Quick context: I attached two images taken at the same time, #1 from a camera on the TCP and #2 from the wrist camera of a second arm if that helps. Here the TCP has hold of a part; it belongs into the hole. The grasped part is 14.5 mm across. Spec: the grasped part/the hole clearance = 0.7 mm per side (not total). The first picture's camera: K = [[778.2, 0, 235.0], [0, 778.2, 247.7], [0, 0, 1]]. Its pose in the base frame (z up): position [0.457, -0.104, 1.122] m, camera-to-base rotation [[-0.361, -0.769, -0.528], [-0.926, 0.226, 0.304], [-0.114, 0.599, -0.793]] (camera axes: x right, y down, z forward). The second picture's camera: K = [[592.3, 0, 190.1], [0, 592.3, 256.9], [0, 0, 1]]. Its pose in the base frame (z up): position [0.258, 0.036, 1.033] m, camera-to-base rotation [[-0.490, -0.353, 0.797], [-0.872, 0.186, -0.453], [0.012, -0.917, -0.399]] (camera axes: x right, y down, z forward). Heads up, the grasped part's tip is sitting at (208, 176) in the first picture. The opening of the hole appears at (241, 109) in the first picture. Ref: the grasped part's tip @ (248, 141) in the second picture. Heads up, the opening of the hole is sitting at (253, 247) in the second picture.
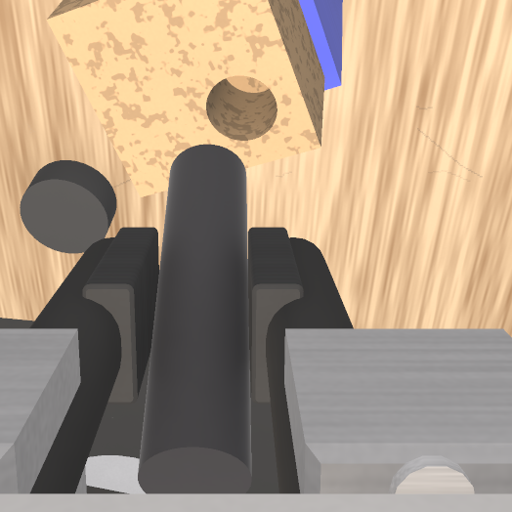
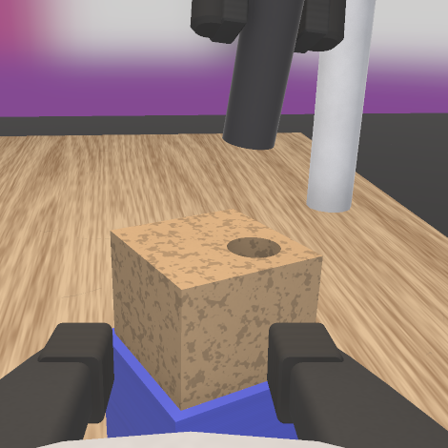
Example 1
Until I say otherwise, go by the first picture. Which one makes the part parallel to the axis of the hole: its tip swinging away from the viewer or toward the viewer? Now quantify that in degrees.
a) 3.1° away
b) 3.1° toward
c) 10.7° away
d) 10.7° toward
a
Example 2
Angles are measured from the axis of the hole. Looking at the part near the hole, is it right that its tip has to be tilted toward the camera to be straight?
No
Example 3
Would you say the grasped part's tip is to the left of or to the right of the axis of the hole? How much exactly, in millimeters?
Left, 3.2 mm
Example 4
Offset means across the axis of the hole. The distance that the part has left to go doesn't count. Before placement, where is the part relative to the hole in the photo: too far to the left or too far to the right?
It's too far to the left.
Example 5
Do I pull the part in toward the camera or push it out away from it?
Push it out away from the camera, 0.8 mm.
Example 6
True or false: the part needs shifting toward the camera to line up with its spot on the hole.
False
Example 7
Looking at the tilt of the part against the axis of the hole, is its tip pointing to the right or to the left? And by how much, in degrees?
Left, 7.4°
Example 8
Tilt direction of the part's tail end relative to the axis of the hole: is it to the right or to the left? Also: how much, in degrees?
Right, 7.4°
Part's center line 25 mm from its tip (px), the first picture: (204, 266)
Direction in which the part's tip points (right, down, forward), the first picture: [0.00, -0.67, 0.75]
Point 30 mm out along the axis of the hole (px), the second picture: (259, 146)
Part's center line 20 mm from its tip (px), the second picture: (262, 66)
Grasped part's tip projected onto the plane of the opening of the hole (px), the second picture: (242, 245)
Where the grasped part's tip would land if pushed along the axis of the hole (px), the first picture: (228, 102)
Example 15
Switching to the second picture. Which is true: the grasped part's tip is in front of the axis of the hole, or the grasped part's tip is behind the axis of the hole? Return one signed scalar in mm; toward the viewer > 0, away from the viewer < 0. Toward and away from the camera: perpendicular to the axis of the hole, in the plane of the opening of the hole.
-0.7
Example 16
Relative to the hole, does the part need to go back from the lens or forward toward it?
Forward toward the lens, 0.7 mm.
